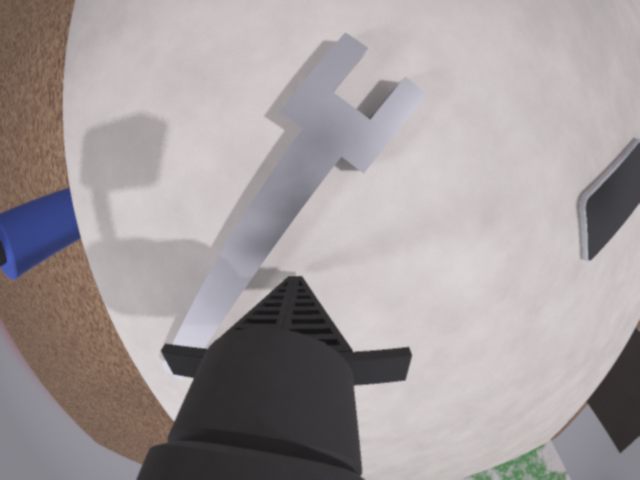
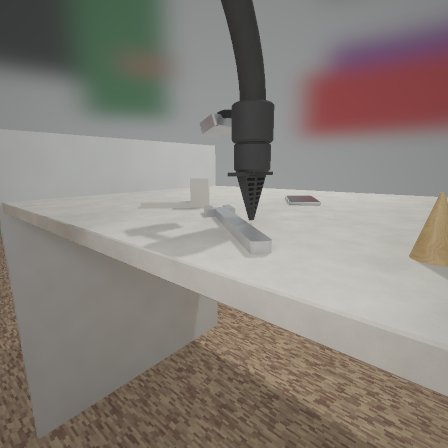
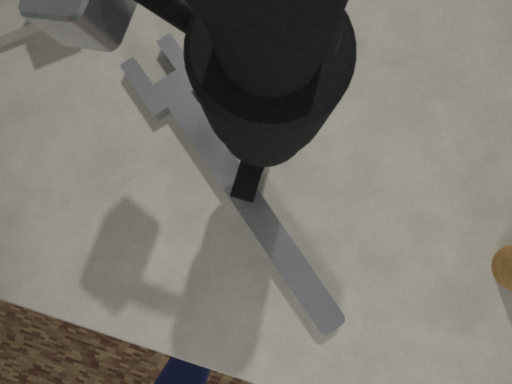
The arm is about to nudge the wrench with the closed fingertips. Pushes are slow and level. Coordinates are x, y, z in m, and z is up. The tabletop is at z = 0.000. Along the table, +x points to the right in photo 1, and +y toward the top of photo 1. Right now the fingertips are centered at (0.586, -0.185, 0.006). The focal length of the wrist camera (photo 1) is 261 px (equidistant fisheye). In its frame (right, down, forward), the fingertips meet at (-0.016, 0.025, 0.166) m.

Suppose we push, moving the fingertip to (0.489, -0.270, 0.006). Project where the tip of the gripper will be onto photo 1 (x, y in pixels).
(192, 356)

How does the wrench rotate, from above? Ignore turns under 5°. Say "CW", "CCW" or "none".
none
